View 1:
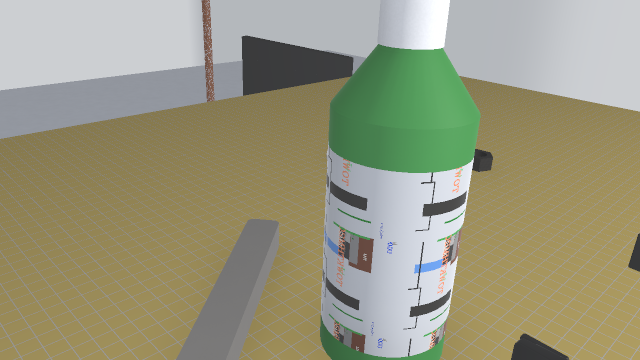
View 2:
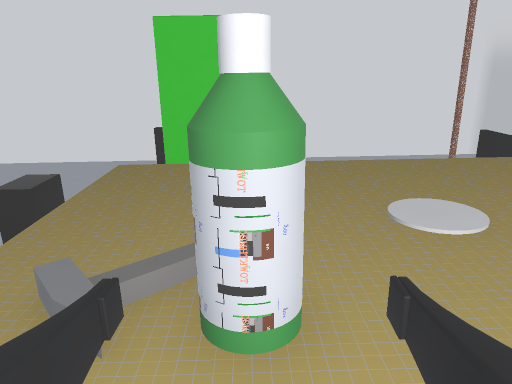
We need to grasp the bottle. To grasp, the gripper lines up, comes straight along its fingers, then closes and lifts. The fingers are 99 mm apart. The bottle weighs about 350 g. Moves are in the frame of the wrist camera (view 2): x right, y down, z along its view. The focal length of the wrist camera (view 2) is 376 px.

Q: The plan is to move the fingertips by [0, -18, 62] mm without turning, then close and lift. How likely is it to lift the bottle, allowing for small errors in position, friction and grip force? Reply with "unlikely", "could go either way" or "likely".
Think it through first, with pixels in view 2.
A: Open fingertips: [162, 231] and [346, 229]
Their height above the table: 73 mm
Way in: clear.
The fingers overlap it by 9 mm from their tips.
They only catch its edge, so the first finger pushes it aside.
Answer: unlikely
